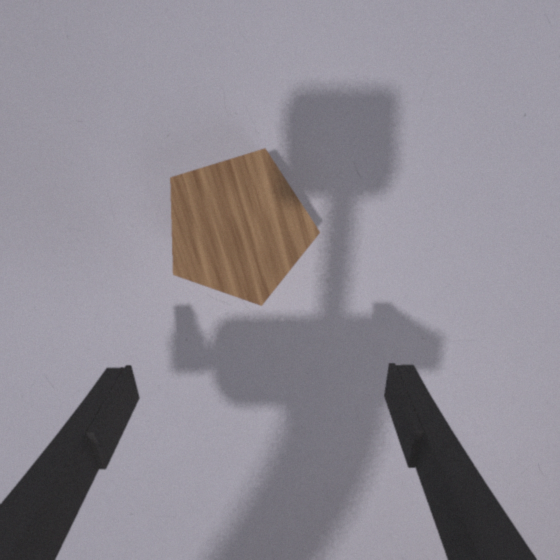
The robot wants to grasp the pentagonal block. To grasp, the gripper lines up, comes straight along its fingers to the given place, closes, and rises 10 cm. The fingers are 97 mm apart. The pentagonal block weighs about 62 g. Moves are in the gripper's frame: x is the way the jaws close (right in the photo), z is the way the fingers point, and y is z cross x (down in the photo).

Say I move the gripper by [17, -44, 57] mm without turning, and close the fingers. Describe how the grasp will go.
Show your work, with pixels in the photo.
Open fingertips: [196, 226] and [402, 223]
Their height above the table: 20 mm
Way in: a finger hits the pentagonal block at [187, 254].
Answer: A finger hits the pentagonal block on the way in.

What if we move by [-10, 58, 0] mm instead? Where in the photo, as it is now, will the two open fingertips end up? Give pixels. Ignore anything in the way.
[138, 478] and [349, 477]

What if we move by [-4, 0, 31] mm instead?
[151, 335] and [361, 333]

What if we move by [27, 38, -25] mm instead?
[202, 505] and [463, 505]

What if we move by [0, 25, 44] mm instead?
[175, 359] and [359, 357]
